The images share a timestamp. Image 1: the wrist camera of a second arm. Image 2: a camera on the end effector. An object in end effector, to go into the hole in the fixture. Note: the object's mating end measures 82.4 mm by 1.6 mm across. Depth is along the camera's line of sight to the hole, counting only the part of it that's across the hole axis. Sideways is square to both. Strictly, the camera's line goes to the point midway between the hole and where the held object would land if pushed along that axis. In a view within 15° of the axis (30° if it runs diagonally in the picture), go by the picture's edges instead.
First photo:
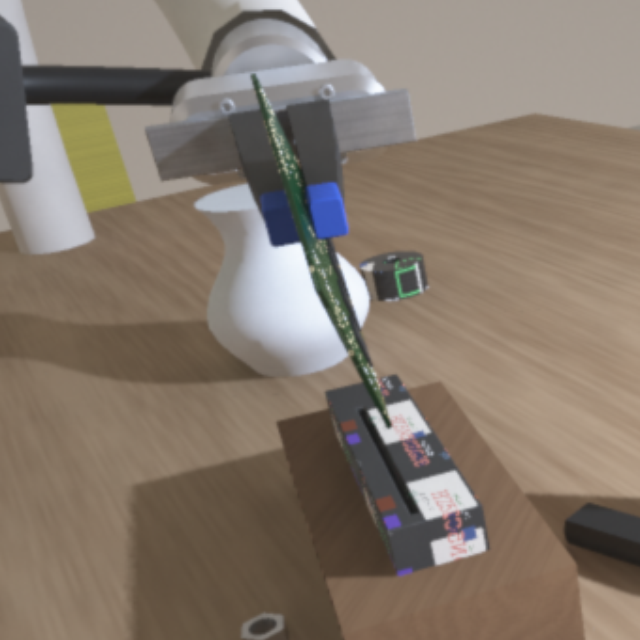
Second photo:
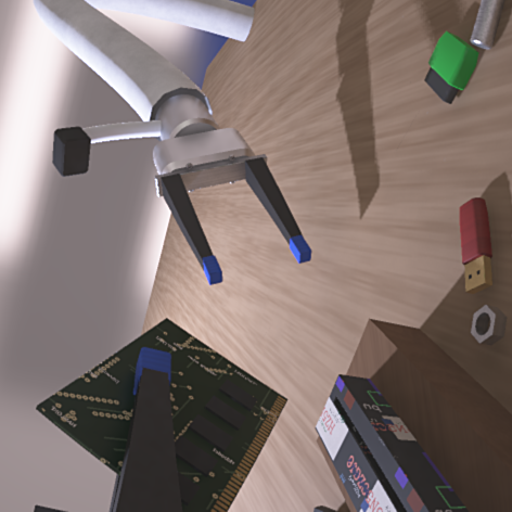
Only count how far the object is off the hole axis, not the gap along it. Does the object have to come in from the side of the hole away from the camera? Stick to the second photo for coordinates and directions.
No
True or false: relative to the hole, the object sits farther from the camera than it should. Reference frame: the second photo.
False
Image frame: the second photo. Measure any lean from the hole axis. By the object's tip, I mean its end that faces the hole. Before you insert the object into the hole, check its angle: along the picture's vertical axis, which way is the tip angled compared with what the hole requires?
Down
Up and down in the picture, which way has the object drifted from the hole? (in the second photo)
Down
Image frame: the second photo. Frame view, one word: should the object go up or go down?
up
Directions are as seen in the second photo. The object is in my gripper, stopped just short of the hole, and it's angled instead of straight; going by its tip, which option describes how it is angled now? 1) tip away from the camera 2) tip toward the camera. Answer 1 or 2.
2
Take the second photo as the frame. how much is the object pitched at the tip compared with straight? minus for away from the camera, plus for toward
+15.4°
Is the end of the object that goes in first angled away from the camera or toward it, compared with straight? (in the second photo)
toward
